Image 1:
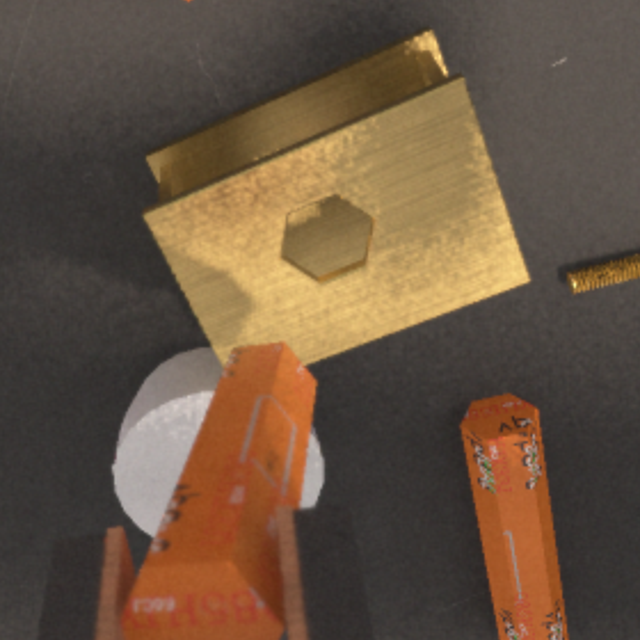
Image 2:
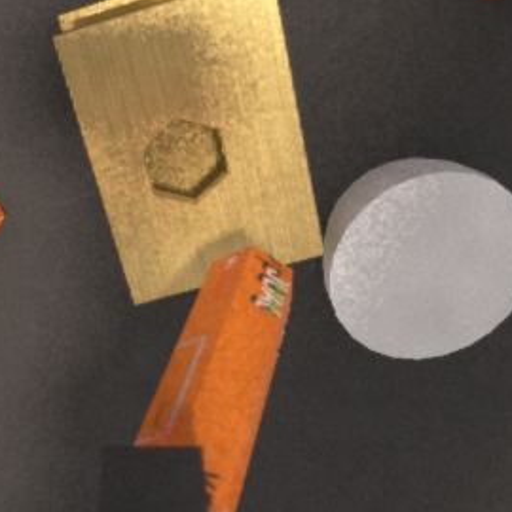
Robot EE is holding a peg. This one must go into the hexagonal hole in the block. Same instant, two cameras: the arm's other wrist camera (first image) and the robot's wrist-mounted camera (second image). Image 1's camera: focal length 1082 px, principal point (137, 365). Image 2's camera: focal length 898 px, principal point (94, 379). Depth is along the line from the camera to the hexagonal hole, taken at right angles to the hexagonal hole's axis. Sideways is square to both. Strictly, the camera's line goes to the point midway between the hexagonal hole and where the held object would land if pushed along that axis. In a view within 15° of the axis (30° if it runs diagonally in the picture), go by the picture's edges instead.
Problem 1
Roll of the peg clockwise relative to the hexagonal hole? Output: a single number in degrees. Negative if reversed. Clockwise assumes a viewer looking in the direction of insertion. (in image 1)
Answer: 14
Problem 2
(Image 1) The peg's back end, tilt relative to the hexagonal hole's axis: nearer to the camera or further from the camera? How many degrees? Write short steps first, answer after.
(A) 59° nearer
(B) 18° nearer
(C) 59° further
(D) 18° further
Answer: Leading end at (264, 387)
50 mm back along its center line: (236, 490)
If it were straight, that would be at (288, 574)
The difference has a component of 78.3 px nearer to the camera
At about 5.02 px/mm, that's 78.3 / 5.02 = 15.6 mm
Its back end leans asin(15.6 / 50) = 18° that way, so its leading end points further from the camera
Final answer: B
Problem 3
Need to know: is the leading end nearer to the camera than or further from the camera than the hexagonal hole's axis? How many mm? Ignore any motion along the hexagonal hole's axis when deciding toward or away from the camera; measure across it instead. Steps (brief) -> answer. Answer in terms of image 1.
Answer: Image 1: leading end at (264, 387), hexagonal hole at (327, 241)
Image 2: leading end at (251, 286), hexagonal hole at (186, 162)
Let g be the gap along the axis, d the offset away from image 1's camera, and s the offset to the right in image 1
s ≈ -17.5 mm
In image 1 it looks 23.6 mm out along the axis: 0.47 g + 0.88 d + 0.07 s = 23.6
In image 2 it looks 5.7 mm across the axis (right is positive): 0.97 d + 0.25 s = 5.7
Solving: g = 33.4 mm, d = 10.4 mm
Final answer: 10.4 mm further
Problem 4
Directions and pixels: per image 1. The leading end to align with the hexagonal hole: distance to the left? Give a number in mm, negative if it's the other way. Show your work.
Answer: Leading end at (264, 387), hexagonal hole at (327, 241)
Gap along the axis ≈ 33.3 mm
Pushed straight in, it lands at (253, 299)
Its miss has a component of 83.5 px to the left
Scale that way ≈ 4.76 px/mm
Offset = 83.5 / 4.76 = 17.5 mm
Final answer: -17.5
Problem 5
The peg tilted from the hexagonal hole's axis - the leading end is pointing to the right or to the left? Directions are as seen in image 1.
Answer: right
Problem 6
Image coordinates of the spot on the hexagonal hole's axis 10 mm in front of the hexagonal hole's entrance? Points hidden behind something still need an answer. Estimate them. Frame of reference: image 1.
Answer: (333, 263)
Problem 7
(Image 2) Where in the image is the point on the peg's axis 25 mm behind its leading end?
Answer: (228, 351)
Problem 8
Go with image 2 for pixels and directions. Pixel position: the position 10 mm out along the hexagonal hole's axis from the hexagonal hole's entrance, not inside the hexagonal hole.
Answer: (190, 175)
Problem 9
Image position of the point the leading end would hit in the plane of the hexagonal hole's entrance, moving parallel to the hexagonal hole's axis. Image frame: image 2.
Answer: (230, 229)
